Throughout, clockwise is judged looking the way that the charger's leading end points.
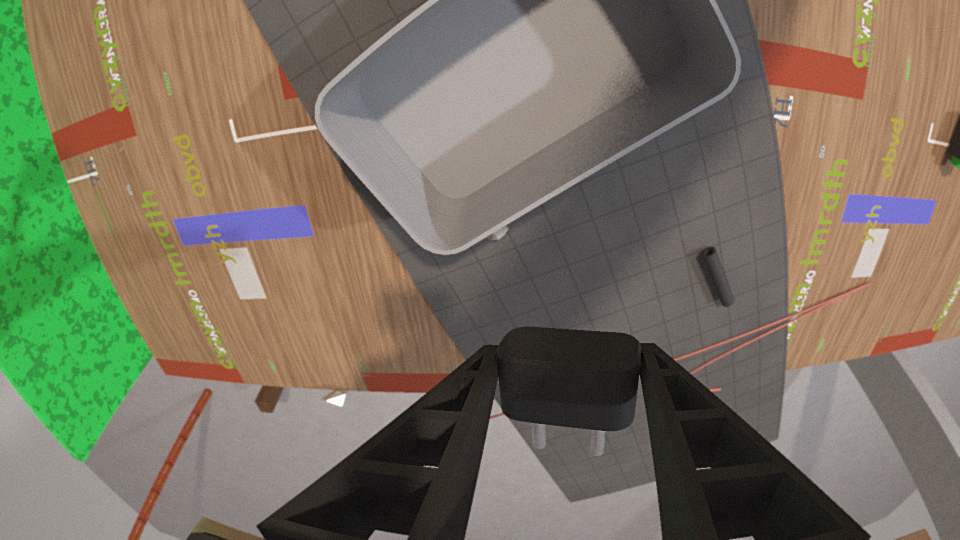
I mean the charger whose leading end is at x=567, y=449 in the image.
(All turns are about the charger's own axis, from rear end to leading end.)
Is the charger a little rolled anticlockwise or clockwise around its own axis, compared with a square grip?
Clockwise
